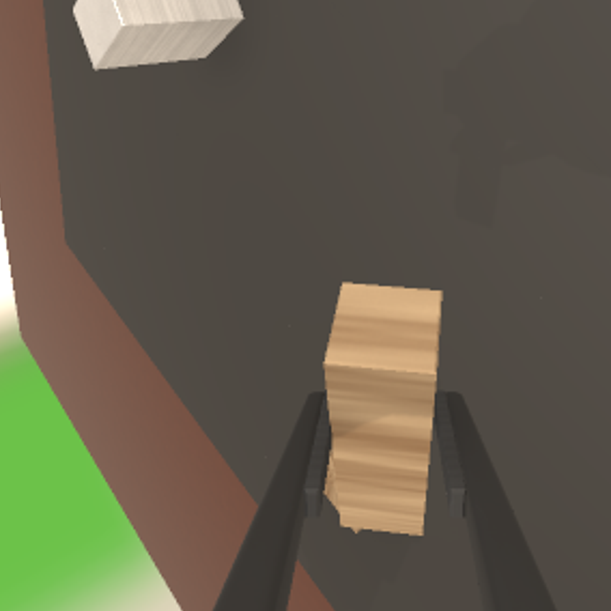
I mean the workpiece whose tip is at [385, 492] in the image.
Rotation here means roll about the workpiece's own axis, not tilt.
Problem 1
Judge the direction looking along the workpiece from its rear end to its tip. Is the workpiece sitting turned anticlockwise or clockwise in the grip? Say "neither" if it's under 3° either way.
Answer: clockwise
